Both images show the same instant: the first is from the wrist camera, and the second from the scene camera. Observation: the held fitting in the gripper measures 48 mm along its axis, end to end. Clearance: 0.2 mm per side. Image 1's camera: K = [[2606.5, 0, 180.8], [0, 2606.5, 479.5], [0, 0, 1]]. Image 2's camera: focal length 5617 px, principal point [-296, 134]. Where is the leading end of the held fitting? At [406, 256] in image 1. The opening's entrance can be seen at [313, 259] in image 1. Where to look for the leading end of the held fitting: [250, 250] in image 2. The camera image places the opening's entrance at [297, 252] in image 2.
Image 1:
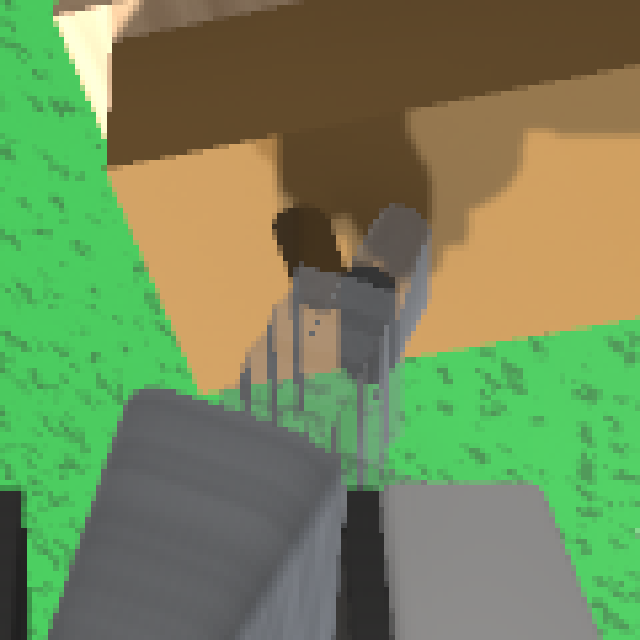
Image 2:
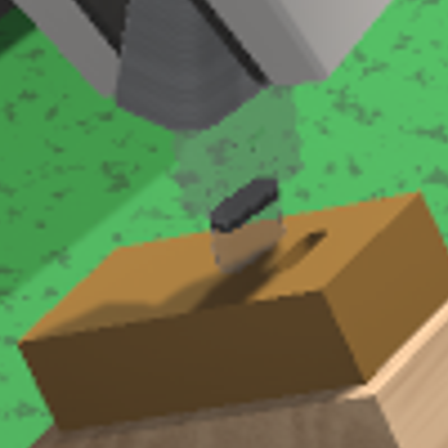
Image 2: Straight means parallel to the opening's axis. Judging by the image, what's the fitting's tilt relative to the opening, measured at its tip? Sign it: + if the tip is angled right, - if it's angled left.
-15°
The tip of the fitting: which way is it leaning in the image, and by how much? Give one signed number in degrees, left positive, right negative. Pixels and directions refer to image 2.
15°
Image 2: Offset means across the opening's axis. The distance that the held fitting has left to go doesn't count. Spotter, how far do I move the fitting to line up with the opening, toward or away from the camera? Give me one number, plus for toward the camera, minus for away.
+4.0 mm
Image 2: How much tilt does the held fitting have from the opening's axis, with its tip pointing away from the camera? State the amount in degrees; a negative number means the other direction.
+20
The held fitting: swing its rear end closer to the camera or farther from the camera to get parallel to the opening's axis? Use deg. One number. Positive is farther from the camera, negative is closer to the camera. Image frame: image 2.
+20
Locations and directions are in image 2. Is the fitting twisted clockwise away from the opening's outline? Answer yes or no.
Yes
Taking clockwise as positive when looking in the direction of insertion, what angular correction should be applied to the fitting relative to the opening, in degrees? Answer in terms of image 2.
-13°
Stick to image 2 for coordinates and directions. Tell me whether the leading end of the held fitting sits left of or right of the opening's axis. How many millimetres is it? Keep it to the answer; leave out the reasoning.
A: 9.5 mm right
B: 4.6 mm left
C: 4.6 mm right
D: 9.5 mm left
B
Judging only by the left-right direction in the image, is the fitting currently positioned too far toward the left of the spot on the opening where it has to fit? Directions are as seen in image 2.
Yes
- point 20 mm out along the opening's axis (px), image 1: [318, 502]
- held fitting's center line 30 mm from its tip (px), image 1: [206, 610]
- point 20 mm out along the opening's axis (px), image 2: [222, 94]
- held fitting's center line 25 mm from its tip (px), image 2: [227, 65]
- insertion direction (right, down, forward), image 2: [0.43, 0.87, 0.24]
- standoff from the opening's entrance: 1.3 mm
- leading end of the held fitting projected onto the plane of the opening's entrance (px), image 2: [254, 260]
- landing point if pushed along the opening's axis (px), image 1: [405, 242]
